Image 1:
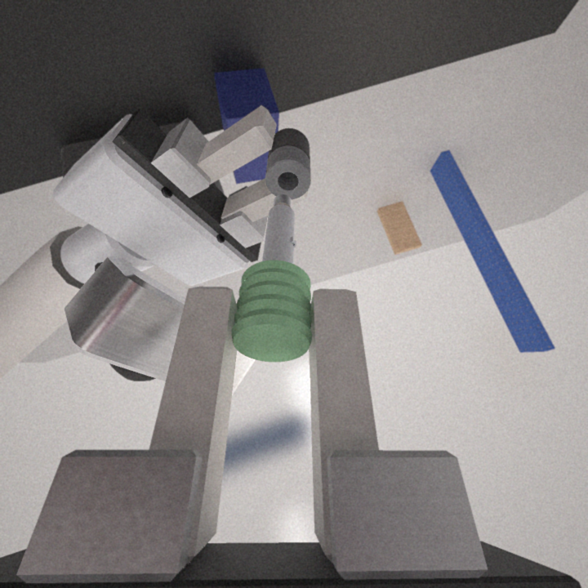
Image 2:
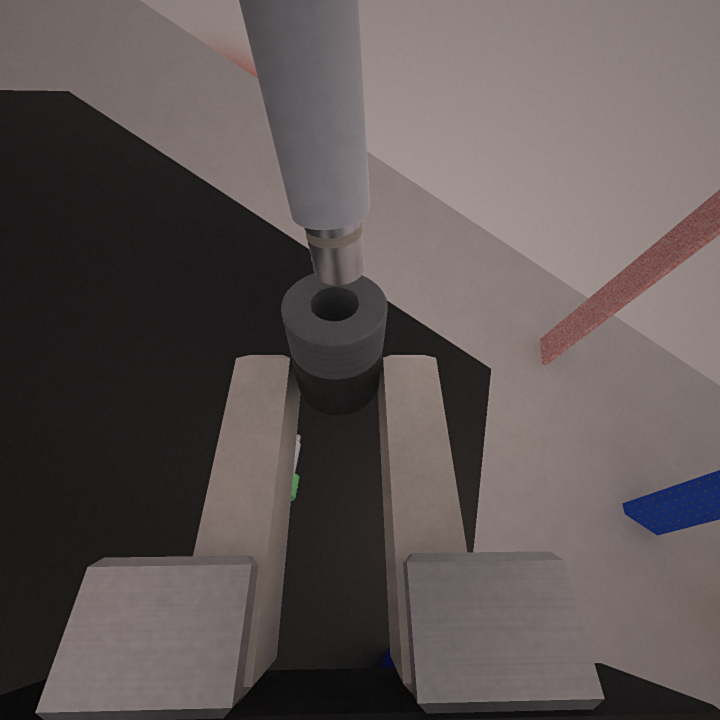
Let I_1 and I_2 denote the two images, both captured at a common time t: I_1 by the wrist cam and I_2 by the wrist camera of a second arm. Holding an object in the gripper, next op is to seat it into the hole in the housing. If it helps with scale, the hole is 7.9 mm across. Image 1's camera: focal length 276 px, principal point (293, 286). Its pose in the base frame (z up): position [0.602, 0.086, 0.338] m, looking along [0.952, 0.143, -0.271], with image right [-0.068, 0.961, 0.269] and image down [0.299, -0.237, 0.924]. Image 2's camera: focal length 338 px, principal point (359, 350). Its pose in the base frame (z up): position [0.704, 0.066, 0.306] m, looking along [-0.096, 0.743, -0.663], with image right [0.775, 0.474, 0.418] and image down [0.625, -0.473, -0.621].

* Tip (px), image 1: (282, 202)
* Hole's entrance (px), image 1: (288, 181)
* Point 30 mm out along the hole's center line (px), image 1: (285, 239)
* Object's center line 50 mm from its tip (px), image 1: (273, 313)
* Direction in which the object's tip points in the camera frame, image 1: [0.02, -0.76, 0.65]
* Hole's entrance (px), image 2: (334, 302)
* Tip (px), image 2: (339, 270)
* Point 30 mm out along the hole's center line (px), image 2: (321, 68)
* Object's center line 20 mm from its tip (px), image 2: (312, 89)
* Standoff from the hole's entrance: 9.0 mm
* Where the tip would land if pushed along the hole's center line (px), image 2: (341, 315)
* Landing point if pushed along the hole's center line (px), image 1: (283, 187)
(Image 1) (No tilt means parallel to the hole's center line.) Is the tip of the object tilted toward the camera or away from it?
away
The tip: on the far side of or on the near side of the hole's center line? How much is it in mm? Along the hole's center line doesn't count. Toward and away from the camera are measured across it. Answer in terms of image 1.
Far side, 2.6 mm
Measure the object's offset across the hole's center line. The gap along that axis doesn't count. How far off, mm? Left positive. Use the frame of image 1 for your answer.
1.6 mm
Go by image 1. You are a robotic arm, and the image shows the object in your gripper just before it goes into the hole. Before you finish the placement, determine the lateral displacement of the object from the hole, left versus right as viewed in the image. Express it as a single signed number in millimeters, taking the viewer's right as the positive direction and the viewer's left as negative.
-1.6 mm
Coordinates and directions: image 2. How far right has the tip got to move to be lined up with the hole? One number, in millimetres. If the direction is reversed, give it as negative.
-1.0
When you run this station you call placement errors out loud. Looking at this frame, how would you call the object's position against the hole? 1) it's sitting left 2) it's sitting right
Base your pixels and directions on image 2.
2
